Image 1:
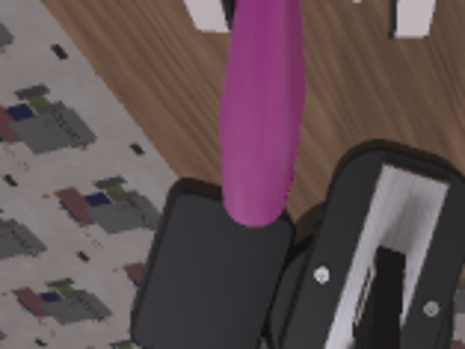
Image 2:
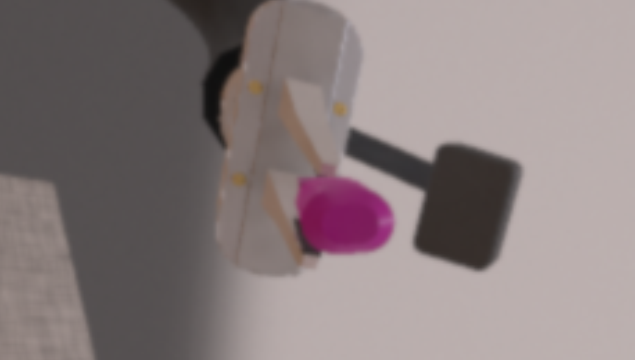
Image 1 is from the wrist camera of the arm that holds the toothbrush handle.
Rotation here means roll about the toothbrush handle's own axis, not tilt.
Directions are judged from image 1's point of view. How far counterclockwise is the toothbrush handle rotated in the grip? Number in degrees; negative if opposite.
-15
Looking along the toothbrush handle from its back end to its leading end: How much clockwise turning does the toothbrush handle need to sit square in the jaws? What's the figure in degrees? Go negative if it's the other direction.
-15
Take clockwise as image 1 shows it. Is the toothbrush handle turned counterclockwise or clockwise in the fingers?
Clockwise
